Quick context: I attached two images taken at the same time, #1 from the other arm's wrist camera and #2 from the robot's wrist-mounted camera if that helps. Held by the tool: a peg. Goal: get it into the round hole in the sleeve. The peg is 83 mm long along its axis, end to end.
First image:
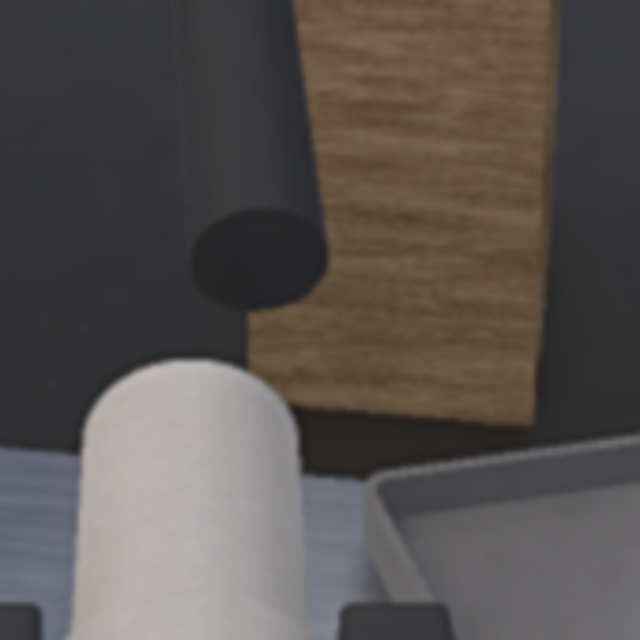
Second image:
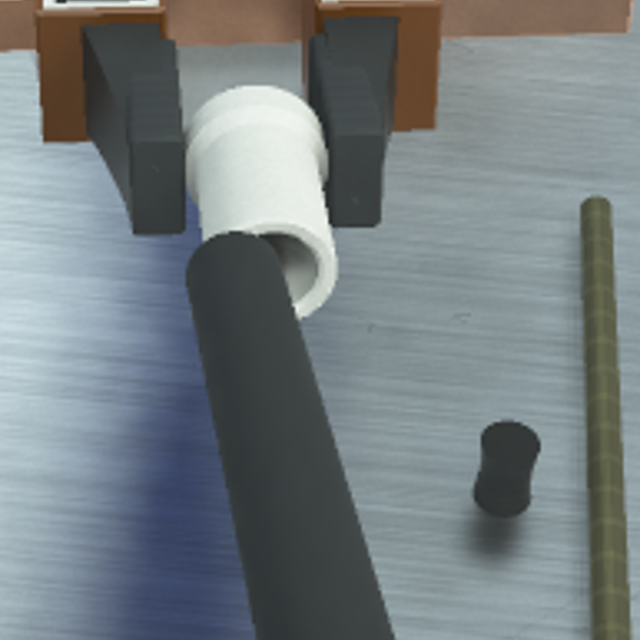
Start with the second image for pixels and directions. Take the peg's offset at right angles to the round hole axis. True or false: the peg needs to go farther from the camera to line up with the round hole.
True
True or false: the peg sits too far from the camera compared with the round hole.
False
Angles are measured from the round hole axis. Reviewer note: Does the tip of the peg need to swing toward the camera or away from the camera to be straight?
The tip needs to swing 7° toward the camera.
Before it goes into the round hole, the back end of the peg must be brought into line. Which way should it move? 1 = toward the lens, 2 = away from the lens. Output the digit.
2
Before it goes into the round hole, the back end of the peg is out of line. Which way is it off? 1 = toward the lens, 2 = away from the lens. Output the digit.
1
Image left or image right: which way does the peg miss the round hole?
Image left
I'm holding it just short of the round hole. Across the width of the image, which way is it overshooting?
To the left.
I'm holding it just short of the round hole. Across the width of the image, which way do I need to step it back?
To the right.
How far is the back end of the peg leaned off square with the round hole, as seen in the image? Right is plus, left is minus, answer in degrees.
3°
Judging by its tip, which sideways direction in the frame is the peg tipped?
Left
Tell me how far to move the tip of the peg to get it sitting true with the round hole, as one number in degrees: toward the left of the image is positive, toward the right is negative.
-3°
